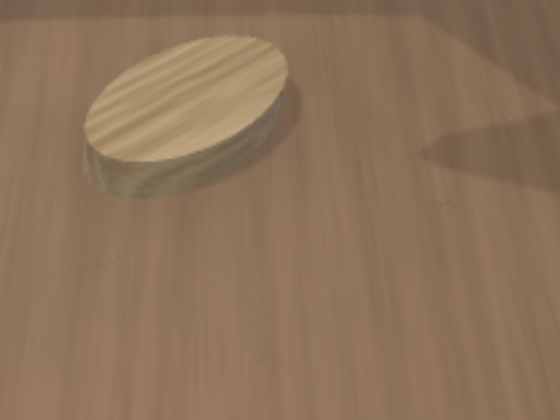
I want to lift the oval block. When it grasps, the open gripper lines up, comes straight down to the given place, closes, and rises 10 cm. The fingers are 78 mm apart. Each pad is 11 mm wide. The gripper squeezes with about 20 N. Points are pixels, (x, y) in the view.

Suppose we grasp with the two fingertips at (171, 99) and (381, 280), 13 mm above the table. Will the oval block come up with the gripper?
No
